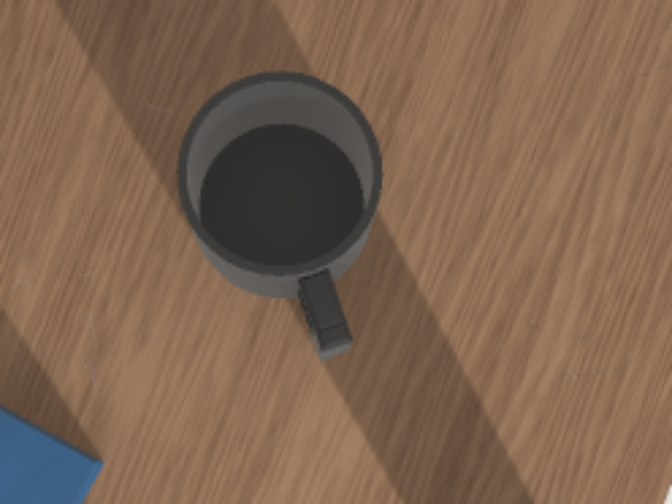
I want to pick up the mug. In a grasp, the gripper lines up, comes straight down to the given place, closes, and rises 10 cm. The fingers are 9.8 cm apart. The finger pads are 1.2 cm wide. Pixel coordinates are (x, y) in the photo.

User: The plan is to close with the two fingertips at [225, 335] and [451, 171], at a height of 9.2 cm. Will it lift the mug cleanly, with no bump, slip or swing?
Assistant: No.
